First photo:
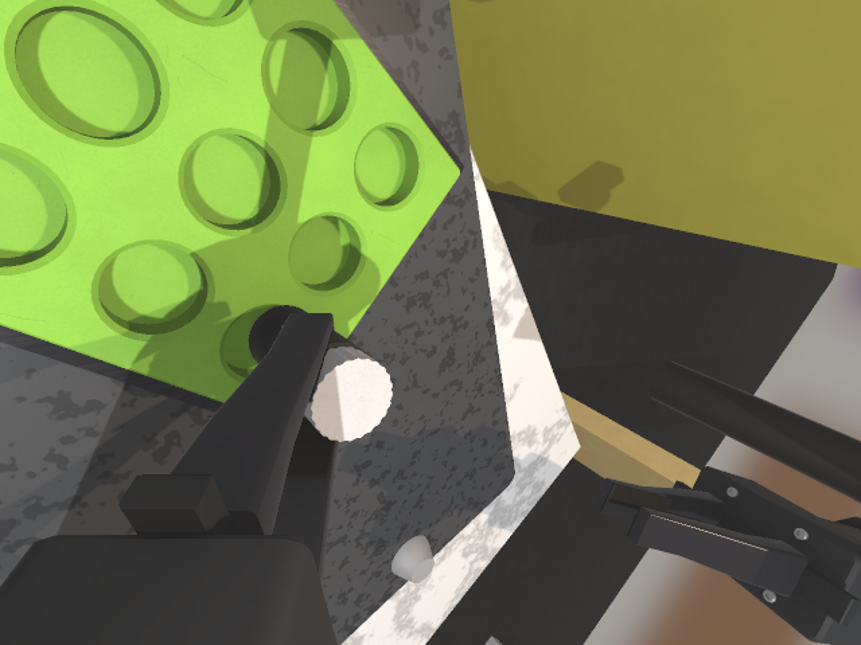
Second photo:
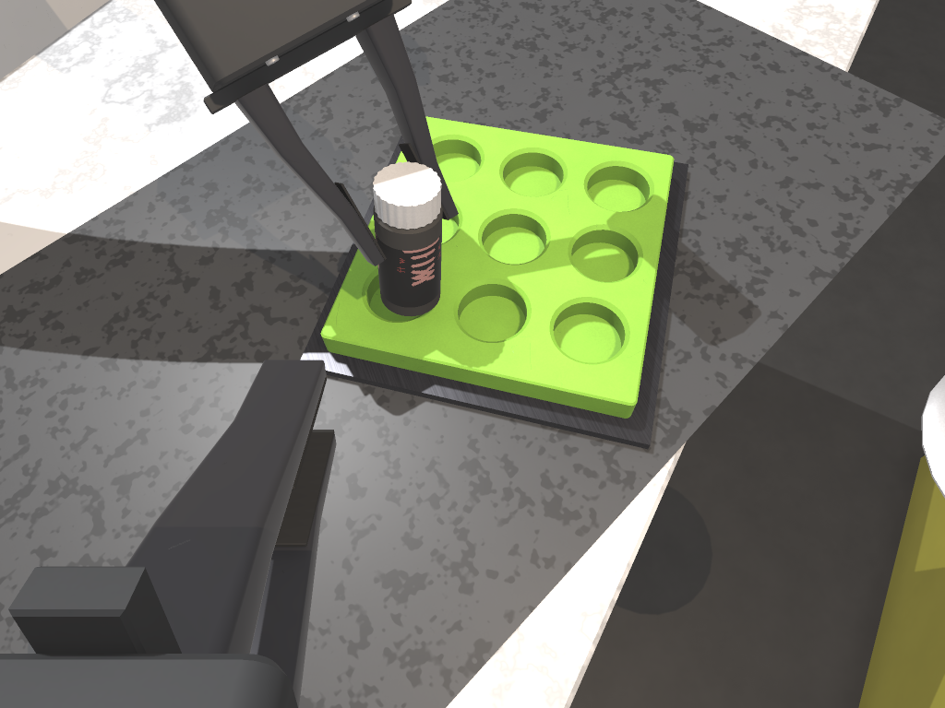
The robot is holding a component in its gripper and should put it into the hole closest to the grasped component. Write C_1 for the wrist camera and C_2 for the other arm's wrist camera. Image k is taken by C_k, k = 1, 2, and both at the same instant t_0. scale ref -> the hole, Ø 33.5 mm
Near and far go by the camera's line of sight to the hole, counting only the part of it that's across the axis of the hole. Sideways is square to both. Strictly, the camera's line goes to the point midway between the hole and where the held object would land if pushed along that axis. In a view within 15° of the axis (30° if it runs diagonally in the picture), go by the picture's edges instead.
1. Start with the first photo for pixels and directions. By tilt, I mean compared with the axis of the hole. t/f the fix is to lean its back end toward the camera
false
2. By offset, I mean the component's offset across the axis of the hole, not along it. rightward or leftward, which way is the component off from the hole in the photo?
rightward
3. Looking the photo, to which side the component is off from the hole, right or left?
Right
